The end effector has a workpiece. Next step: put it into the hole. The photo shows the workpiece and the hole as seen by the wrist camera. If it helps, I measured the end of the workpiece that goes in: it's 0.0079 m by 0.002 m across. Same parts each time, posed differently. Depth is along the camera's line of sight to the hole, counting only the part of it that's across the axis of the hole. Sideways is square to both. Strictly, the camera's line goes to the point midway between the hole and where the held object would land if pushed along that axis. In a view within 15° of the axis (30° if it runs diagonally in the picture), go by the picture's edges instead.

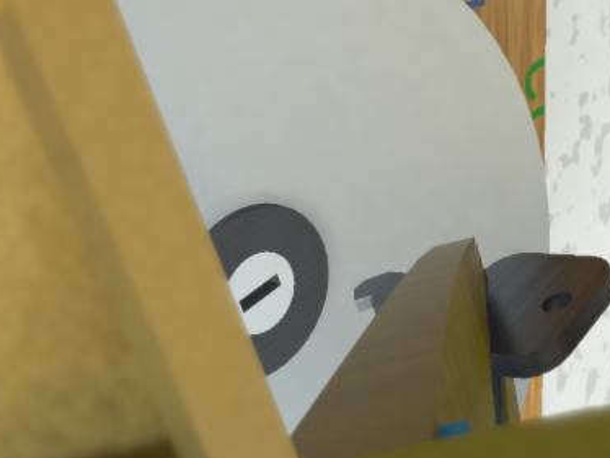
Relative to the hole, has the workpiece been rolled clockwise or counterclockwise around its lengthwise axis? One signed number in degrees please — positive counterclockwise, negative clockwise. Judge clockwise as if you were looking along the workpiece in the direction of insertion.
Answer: -1.1

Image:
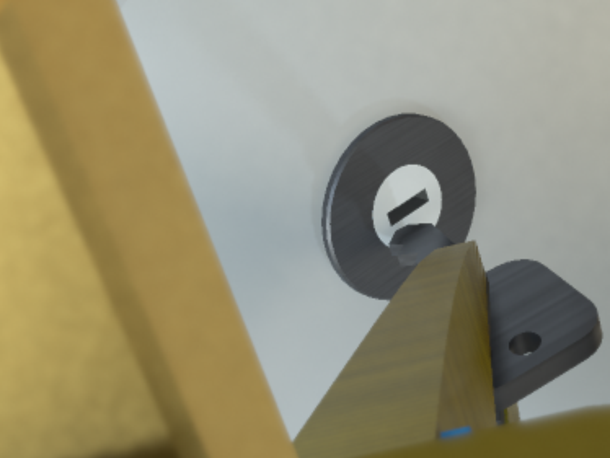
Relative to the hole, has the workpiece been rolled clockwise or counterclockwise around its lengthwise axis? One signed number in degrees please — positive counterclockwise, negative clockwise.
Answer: -0.9

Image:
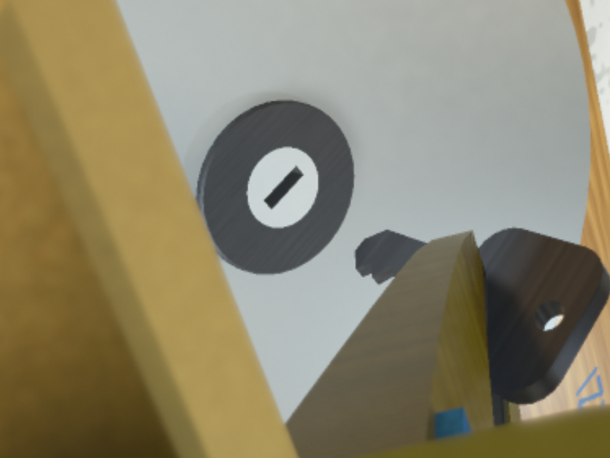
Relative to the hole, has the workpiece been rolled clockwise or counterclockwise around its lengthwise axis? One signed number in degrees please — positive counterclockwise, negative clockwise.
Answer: 0.6
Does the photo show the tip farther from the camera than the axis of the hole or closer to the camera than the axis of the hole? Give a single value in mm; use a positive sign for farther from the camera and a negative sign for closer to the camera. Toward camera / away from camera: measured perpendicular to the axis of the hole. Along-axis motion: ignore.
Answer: 4.1

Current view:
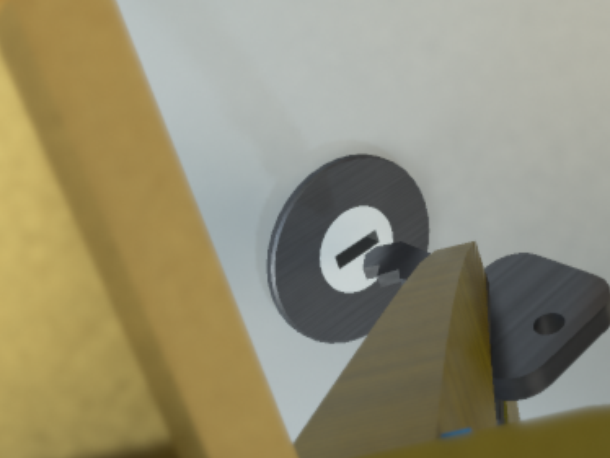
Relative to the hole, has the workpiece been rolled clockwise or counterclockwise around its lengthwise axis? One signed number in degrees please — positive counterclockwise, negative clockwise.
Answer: 0.0
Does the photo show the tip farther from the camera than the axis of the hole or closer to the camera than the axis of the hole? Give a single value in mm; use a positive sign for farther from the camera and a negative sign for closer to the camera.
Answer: 0.0

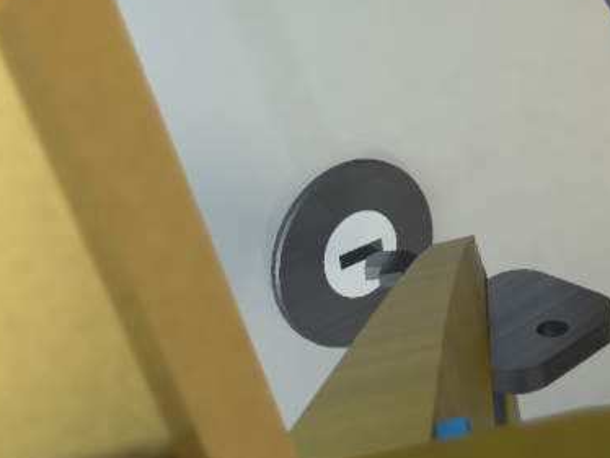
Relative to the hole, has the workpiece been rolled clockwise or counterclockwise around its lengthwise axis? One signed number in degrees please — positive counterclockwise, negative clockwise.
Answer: 0.0
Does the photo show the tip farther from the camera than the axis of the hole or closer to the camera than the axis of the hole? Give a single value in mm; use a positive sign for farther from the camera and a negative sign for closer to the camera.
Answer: -0.2
